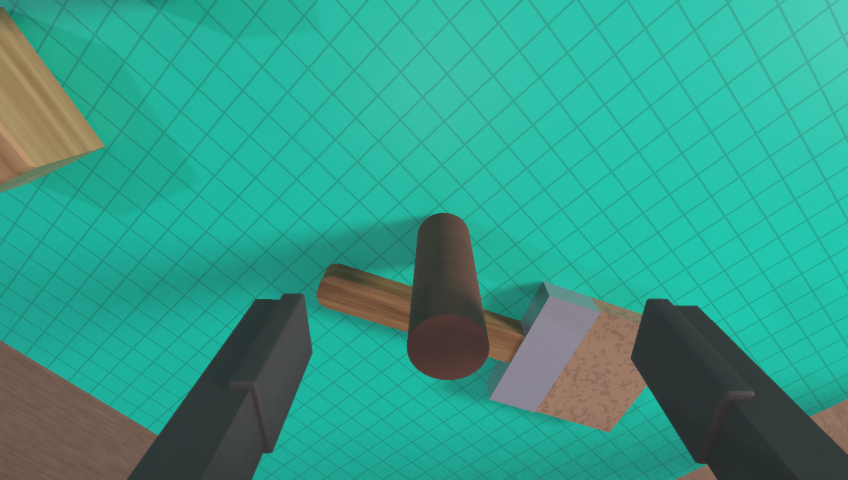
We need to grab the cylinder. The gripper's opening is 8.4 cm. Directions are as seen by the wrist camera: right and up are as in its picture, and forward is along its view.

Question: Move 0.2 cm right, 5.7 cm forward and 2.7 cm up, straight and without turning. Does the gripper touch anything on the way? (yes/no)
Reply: no

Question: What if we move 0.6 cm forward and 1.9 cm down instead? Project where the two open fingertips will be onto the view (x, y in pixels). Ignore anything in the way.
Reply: (315, 389) and (624, 395)

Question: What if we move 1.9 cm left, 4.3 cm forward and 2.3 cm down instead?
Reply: (290, 363) and (521, 367)

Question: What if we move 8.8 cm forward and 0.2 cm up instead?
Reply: (361, 281) and (539, 283)

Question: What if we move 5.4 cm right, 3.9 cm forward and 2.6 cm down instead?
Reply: (492, 375) and (734, 380)
